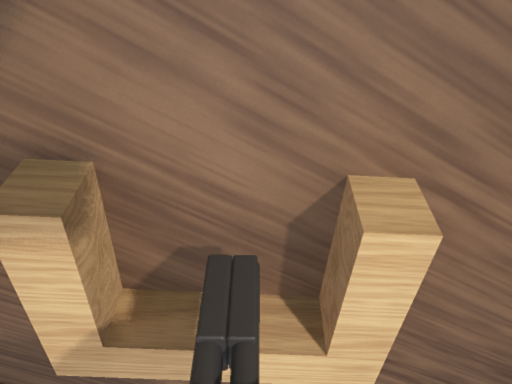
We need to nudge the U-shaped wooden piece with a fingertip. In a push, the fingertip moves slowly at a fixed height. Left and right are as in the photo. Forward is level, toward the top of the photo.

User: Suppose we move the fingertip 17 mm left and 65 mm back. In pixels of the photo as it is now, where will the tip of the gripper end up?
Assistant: (201, 365)

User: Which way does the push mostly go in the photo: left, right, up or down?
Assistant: down

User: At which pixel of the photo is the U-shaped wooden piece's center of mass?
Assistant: (218, 304)

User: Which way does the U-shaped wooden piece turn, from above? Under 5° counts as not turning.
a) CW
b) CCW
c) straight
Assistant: c

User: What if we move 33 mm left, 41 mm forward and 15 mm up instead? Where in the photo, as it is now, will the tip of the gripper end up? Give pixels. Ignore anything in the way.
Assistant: (105, 212)

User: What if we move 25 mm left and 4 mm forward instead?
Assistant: (162, 262)

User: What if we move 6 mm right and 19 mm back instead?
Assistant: (251, 304)

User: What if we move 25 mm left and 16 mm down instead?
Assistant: (171, 239)
